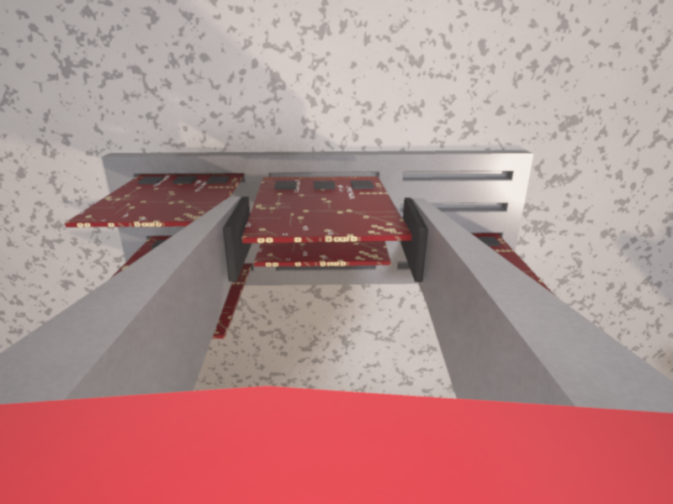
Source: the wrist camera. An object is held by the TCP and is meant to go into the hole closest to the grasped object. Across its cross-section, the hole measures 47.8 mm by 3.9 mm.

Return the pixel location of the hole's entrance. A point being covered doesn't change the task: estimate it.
(323, 177)
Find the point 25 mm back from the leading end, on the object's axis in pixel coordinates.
(323, 197)
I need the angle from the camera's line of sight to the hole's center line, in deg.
15
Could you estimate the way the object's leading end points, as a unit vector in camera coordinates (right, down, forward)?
[-0.06, -0.42, 0.91]
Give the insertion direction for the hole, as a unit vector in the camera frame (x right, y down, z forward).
[-0.01, -0.42, 0.91]
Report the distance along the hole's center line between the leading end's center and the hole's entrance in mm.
Hard to tell when looking along the axis: probably 11 to 32 mm. A look from the side would help.
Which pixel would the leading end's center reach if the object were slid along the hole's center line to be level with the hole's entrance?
(321, 168)
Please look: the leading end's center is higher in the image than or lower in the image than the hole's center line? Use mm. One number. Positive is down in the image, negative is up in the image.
-3.8
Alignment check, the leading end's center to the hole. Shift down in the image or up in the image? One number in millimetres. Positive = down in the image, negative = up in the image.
3.8
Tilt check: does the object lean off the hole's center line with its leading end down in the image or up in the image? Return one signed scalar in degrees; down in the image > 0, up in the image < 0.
0
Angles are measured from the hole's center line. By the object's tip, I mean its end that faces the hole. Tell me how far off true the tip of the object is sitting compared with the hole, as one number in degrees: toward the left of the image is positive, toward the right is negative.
3°
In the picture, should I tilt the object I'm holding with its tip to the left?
No
